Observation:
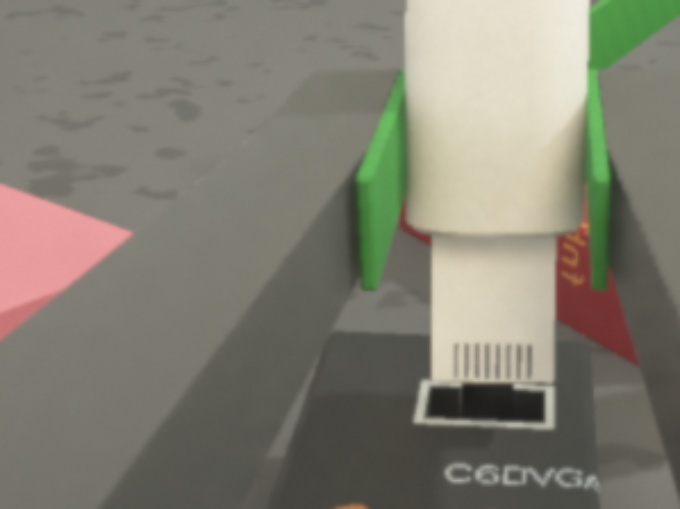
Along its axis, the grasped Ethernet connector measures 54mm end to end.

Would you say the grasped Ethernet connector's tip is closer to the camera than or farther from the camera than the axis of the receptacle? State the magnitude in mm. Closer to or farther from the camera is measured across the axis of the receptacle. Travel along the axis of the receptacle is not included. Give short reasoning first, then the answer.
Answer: Bottom at (493, 372), receptacle at (485, 404)
Gap along the axis ≈ 5.5 mm
Pushed straight in, it lands at (491, 422)
Its miss has a component of 18.3 px closer to the camera
Scale that way ≈ 4.94 px/mm
Offset = 18.3 / 4.94 = 3.7 mm
Answer: Closer, 3.7 mm
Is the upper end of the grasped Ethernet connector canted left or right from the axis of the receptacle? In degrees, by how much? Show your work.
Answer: Bottom at (493, 372)
30 mm back along its center line: (497, 67)
If it were straight, that would be at (505, 77)
The difference has a component of 8.4 px left
At about 10.76 px/mm, that's 8.4 / 10.76 = 0.8 mm
Its upper end leans asin(0.8 / 30) = 2° that way, so its bottom points right
Answer: Left, 2°
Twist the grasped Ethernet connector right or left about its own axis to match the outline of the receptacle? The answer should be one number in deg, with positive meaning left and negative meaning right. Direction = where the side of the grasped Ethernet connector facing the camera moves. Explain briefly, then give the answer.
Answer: Across its bottom, its midline runs from (434, 371) to (552, 373)
Matched to the receptacle, that would run from (434, 371) to (552, 373)
So it's rolled about 0°
Answer: 0
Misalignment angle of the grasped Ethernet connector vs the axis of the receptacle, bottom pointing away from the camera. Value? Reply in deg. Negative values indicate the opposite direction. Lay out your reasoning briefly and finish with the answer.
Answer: If it were straight, the grasped Ethernet connector would be seen about 63° from end-on
It's seen about 72° from end-on
Its upper end leans 72 - 63 = 9° farther from the camera, so its bottom points closer to the camera
Answer: -9
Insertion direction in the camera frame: [-0.05, 0.95, 0.30]
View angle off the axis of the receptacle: 61°
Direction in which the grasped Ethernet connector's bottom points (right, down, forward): [-0.02, 0.99, 0.15]
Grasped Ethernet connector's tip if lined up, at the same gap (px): (487, 355)
